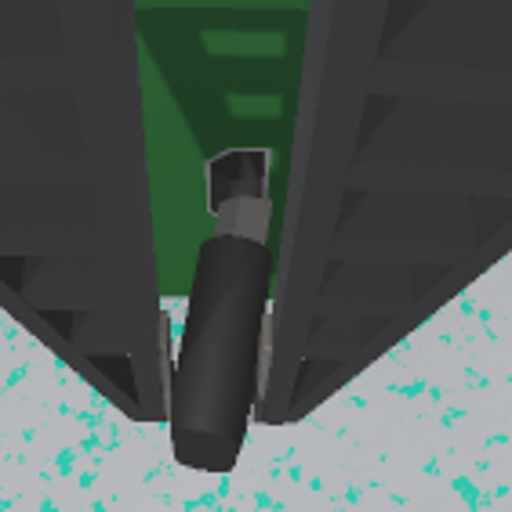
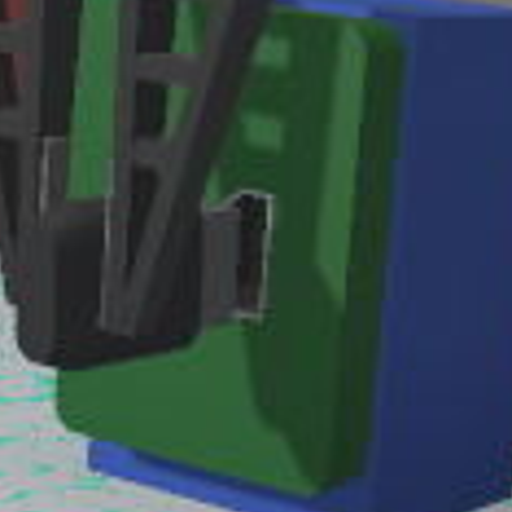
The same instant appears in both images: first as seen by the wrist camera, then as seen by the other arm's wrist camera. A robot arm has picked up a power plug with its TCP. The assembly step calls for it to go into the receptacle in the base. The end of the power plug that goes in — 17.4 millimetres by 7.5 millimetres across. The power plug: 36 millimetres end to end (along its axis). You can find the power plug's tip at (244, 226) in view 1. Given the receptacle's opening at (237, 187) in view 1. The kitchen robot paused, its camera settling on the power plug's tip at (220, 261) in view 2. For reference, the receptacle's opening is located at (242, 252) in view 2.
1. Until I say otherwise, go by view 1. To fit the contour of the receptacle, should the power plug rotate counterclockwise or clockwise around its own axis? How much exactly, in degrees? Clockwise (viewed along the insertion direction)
Counterclockwise, 1 degree
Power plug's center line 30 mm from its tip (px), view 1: (210, 414)

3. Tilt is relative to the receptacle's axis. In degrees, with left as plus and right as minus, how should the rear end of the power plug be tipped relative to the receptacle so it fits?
-9°

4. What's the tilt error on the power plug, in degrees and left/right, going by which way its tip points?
9° right

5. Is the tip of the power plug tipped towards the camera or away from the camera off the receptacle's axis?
Towards

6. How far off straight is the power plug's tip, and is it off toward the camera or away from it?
3°, toward the camera
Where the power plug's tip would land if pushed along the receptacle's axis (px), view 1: (244, 189)
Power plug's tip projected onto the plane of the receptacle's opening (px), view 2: (248, 257)
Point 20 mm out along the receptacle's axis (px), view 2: (160, 265)
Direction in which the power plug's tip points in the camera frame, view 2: [0.63, -0.18, 0.75]
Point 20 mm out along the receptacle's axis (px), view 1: (236, 300)

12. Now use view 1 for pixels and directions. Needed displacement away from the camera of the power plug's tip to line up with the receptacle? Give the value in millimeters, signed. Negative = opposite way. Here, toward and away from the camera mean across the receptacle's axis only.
-0.5

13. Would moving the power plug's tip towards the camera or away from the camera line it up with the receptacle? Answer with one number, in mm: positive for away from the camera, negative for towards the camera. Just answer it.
-0.5
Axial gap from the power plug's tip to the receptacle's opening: 6.9 mm

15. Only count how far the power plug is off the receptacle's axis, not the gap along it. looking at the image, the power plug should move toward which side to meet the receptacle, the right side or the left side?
the left side

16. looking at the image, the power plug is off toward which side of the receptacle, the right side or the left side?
the right side
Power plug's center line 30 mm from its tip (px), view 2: (65, 287)
